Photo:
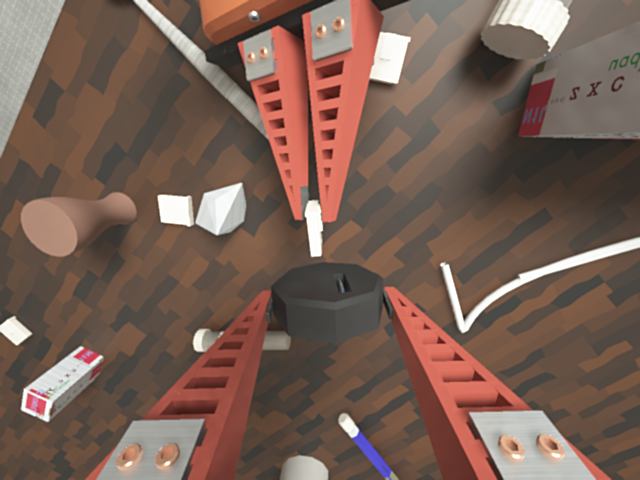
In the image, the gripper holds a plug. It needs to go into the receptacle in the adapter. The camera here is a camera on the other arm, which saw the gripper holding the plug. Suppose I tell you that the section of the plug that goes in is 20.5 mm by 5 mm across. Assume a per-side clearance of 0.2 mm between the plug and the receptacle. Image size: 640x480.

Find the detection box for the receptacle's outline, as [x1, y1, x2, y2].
[332, 273, 352, 292]

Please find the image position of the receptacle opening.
[341, 282]

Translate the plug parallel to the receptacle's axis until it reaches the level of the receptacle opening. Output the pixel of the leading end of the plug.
[317, 261]

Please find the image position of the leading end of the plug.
[316, 248]

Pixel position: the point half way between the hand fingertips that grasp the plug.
[314, 219]

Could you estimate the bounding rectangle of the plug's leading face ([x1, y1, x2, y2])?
[311, 240, 321, 256]

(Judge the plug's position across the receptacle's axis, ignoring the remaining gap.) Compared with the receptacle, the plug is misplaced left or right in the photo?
Left

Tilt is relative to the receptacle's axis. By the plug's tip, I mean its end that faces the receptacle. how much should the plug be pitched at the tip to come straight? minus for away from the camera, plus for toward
+9°

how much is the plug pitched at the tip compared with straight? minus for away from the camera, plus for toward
-9°

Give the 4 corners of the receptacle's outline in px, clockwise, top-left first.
[332, 274], [343, 273], [352, 291], [339, 292]

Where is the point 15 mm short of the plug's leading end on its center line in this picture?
[314, 221]

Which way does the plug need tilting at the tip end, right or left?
Left

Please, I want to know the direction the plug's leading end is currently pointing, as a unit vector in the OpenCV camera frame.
[0.10, 0.92, 0.38]

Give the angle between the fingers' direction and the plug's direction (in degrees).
9

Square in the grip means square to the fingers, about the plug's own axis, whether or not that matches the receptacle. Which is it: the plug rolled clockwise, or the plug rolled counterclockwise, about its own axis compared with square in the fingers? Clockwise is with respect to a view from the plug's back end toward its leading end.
Counterclockwise

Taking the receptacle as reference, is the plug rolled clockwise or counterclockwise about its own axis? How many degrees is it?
6 deg clockwise

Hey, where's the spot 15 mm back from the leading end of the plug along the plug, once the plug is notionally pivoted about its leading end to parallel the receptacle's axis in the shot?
[315, 220]

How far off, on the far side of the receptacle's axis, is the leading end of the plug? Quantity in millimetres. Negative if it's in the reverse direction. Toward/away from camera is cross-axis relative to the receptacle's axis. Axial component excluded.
29

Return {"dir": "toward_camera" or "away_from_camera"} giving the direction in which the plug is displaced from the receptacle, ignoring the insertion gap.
{"dir": "away_from_camera"}
